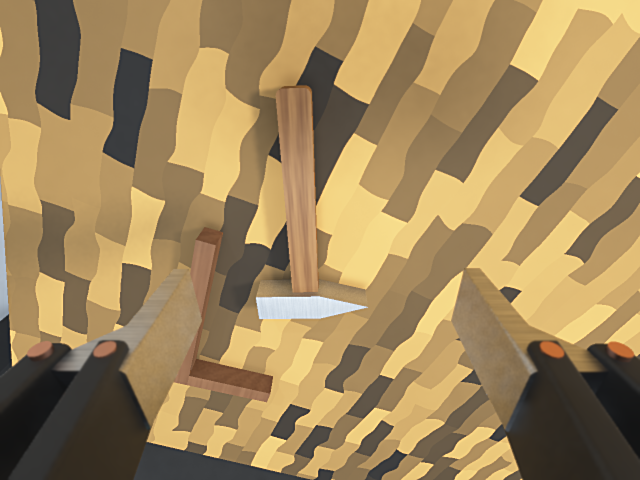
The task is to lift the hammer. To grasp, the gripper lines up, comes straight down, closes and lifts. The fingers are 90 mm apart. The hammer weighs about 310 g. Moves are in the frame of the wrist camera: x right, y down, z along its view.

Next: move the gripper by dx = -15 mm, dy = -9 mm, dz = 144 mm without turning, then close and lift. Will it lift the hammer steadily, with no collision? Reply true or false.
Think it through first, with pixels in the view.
Open fingertips: (246, 253) and (360, 253)
Their height above the table: 5 mm
Way in: clear.
The fingers overlap it by 12 mm from their tips.
Width at the pads: 20 mm
Once gripped, the pads press on it head-on.
Weight: about 310 g
Center of mass: (302, 290), 32 mm horizontally from the middle of where it's gripped
The pads can hold that.
Answer: true
